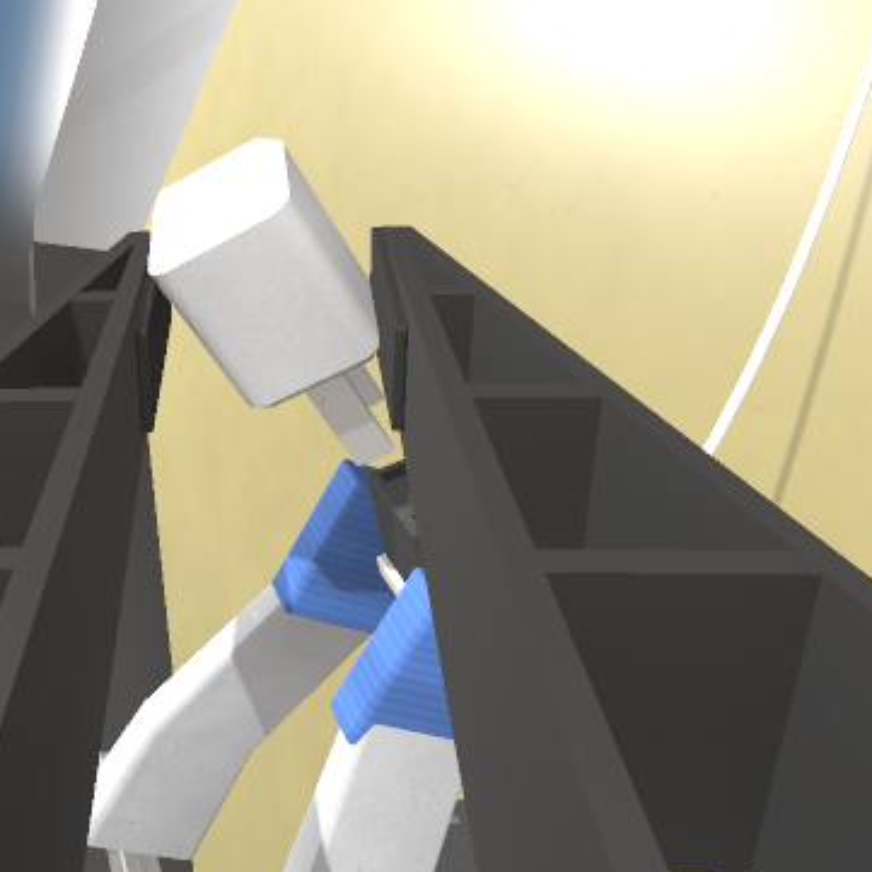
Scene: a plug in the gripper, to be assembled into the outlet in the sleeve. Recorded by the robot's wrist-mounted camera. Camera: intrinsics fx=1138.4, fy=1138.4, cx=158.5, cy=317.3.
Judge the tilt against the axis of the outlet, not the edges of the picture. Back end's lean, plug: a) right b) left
b
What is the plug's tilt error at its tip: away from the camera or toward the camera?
The tip is off by 4° away from the camera.
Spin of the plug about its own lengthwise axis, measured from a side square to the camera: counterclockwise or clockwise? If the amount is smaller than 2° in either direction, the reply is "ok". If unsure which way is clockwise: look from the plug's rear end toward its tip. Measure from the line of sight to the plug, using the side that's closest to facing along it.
Clockwise
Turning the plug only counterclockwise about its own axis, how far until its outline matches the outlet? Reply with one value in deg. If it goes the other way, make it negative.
18
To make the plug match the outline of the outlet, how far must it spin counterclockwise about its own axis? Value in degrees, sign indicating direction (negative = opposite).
18
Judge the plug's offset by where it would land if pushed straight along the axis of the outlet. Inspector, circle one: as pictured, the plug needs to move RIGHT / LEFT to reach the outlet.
Right
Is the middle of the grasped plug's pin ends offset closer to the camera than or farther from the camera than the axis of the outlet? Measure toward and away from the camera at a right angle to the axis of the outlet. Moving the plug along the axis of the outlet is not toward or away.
Closer
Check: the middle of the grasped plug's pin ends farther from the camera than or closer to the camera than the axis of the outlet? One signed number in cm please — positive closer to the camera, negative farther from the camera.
0.18
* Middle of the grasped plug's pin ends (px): [371, 430]
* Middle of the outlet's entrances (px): [418, 490]
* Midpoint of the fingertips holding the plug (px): [269, 273]
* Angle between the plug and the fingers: 82°
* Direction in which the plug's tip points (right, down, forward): [0.54, 0.71, 0.44]
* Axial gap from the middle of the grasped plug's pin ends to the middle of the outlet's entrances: 1.48 cm
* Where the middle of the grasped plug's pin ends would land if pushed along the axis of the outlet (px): [389, 503]
